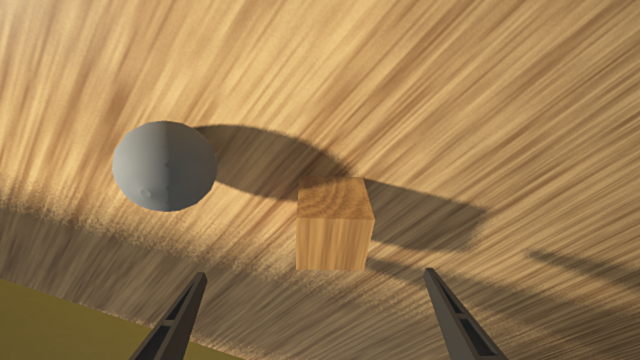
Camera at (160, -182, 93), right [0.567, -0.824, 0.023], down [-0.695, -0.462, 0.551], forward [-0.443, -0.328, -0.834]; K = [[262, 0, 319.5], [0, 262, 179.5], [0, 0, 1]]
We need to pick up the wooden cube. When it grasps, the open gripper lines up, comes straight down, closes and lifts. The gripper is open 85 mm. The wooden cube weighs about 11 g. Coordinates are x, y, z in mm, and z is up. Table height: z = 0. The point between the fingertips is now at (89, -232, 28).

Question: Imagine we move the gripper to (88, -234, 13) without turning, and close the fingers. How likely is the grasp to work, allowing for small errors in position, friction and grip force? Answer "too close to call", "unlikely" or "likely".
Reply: too close to call
